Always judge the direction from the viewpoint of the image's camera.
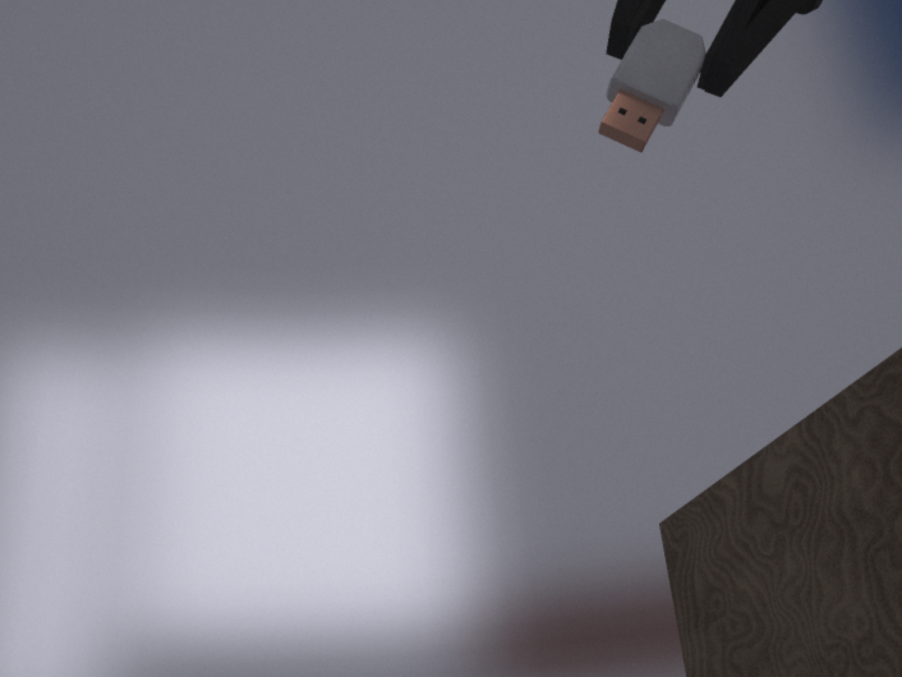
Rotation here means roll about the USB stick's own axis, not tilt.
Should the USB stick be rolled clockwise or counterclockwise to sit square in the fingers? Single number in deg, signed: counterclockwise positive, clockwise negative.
5
